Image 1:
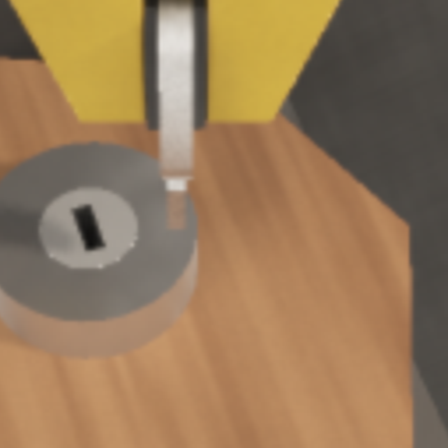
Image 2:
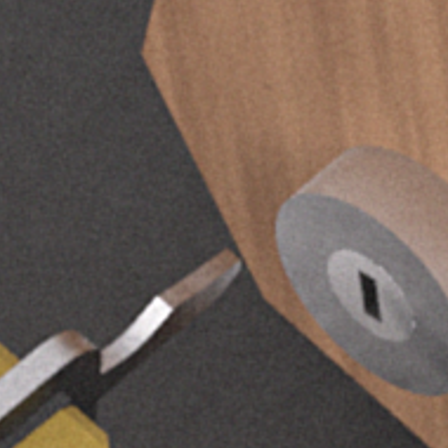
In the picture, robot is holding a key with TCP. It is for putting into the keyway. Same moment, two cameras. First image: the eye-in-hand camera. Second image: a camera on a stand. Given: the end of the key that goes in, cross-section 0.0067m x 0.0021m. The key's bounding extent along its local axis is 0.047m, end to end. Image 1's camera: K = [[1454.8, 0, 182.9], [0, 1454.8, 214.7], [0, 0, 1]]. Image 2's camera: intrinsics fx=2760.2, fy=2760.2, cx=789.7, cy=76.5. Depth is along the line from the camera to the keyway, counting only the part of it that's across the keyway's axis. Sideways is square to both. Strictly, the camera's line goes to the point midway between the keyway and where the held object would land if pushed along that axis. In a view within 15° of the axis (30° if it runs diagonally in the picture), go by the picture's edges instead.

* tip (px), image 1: [176, 221]
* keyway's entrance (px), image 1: [88, 227]
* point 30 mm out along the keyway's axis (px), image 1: [74, 77]
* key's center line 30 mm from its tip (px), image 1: [176, 57]
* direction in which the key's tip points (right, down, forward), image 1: [0.00, 0.58, 0.82]
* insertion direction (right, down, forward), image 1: [0.00, 0.58, 0.82]
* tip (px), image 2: [233, 259]
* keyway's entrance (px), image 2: [370, 296]
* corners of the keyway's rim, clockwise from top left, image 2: [358, 268], [376, 278], [382, 323], [364, 312]
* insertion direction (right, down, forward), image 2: [0.58, -0.55, 0.60]
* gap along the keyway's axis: 10.9 mm
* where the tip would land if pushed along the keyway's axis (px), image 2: [300, 201]
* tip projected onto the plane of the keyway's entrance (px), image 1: [177, 270]
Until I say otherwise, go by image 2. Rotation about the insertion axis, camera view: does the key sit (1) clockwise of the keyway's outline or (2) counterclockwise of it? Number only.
1
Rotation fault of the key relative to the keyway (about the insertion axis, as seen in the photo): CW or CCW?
CW
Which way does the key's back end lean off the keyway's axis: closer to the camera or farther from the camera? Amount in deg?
0°
